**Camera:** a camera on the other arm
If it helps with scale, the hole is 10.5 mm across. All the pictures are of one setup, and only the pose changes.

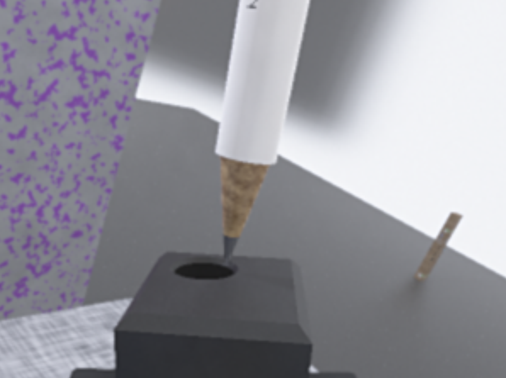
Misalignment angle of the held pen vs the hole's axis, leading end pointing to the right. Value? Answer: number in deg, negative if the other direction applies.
-7.5
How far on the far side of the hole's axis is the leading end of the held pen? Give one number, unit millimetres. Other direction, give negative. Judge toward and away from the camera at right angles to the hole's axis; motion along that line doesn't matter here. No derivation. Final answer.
-1.3
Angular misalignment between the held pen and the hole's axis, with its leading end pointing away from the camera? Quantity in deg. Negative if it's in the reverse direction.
2.1

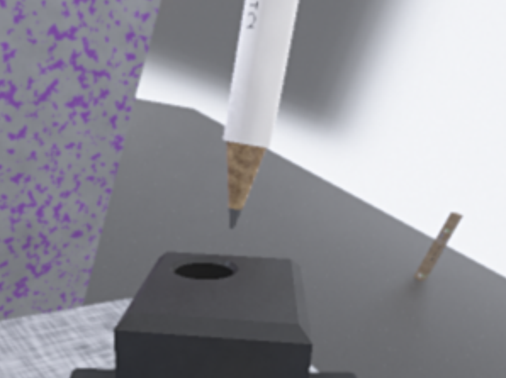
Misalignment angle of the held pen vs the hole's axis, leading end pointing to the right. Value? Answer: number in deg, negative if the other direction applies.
-7.5
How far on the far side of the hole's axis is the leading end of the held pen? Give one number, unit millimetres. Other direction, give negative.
20.2
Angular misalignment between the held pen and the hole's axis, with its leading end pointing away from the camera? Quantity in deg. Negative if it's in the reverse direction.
-5.0

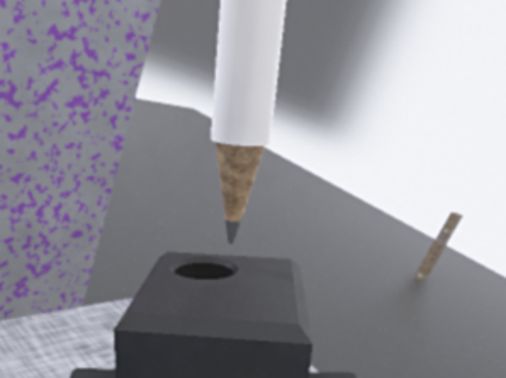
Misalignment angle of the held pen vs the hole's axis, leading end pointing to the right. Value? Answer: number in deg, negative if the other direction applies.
-2.6
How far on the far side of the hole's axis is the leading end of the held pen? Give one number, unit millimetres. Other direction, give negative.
2.1
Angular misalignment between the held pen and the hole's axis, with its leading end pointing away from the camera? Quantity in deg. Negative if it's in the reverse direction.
0.8

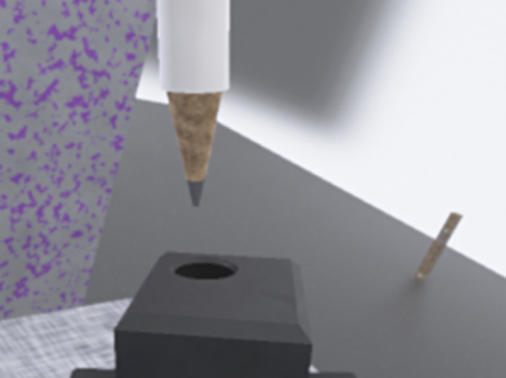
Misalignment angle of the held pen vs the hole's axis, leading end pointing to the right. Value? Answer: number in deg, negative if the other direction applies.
1.7
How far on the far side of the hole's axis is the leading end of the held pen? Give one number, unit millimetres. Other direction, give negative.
-5.1
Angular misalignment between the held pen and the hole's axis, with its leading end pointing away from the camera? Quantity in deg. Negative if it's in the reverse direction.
5.6

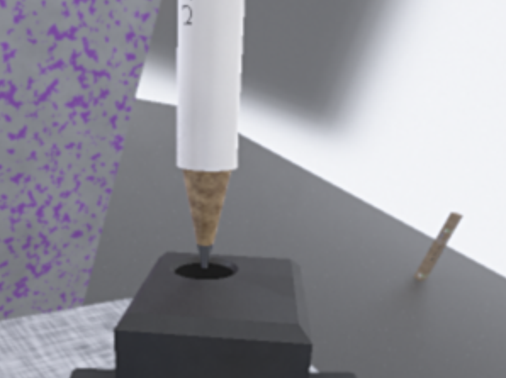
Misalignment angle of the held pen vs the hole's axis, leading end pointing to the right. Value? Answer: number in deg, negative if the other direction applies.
0.0
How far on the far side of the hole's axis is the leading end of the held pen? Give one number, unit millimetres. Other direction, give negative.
0.0
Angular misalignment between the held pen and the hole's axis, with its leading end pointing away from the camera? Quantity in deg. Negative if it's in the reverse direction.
0.0

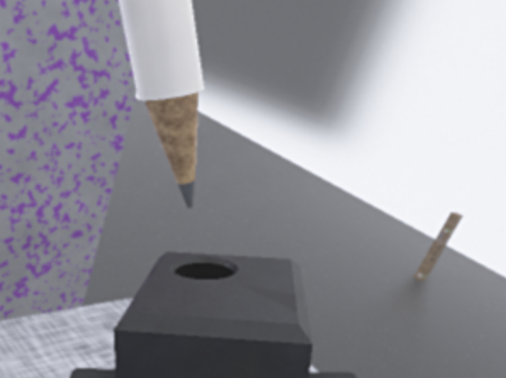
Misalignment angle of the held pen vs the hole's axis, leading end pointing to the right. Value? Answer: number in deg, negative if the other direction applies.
10.0
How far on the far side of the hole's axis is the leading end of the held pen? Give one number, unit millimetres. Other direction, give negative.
-3.6
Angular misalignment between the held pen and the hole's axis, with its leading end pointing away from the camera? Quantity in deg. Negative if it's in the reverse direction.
5.3
